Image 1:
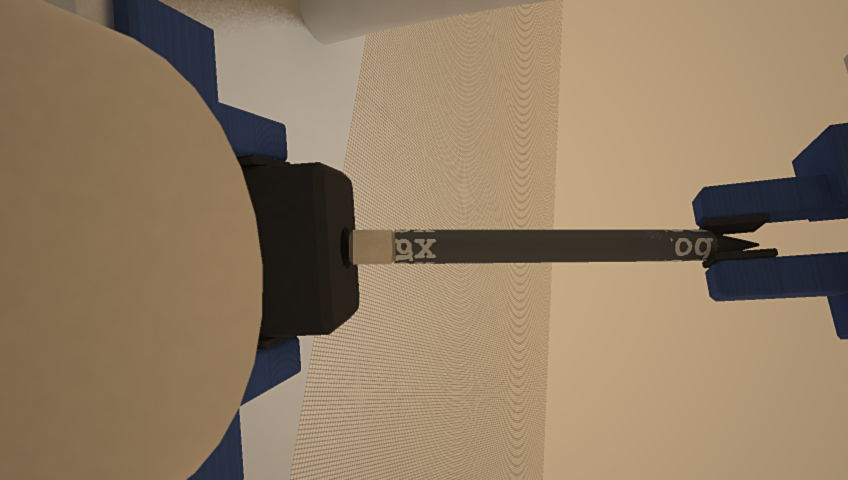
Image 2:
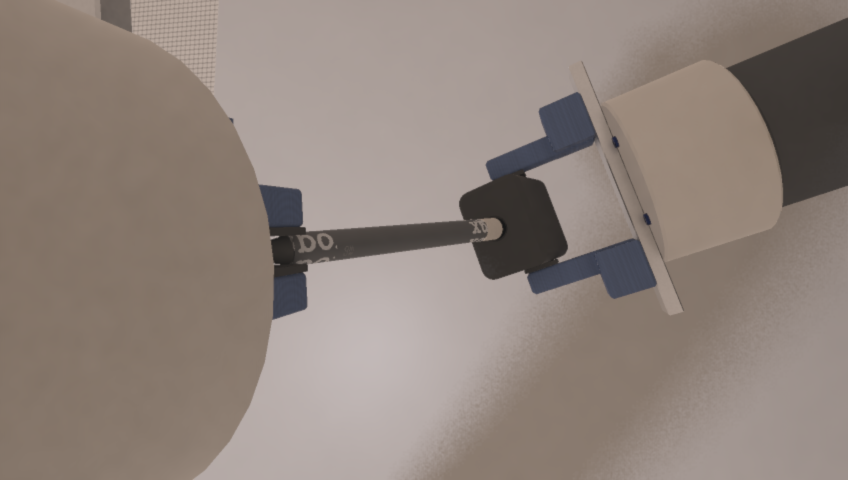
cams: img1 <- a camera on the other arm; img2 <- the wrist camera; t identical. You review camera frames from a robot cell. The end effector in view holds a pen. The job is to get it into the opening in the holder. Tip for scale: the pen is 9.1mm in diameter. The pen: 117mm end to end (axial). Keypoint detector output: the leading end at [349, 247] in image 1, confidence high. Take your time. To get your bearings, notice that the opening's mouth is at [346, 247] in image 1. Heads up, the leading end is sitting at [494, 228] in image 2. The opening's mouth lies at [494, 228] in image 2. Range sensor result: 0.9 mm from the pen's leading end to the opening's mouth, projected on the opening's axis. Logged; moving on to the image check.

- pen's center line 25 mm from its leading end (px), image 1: [444, 246]
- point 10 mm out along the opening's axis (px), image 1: [384, 245]
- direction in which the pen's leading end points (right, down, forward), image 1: [-0.99, 0.00, -0.12]
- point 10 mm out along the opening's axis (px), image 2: [486, 229]
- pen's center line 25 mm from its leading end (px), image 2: [458, 232]
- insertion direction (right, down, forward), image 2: [0.49, -0.05, 0.87]
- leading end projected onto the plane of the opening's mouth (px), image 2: [495, 228]
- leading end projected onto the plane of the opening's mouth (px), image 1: [346, 247]
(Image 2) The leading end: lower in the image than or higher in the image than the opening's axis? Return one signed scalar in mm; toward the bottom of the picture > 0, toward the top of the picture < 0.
0.0
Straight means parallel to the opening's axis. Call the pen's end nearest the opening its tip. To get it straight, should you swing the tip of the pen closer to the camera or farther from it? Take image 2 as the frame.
farther
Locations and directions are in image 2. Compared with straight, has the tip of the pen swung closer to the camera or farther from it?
closer
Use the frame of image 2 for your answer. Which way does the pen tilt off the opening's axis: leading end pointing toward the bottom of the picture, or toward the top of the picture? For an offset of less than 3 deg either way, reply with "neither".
neither
